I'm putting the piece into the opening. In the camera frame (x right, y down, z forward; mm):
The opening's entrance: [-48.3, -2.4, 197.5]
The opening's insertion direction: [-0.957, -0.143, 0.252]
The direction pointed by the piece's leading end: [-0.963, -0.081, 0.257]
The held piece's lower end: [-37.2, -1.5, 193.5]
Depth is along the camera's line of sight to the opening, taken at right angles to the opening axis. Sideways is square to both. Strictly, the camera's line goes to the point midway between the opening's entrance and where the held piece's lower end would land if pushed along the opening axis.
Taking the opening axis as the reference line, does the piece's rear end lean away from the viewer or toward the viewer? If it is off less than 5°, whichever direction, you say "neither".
neither
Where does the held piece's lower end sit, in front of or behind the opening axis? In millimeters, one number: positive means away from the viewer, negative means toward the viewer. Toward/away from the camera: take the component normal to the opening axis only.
-1.1
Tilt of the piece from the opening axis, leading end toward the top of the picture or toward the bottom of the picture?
down
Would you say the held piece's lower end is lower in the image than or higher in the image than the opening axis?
higher
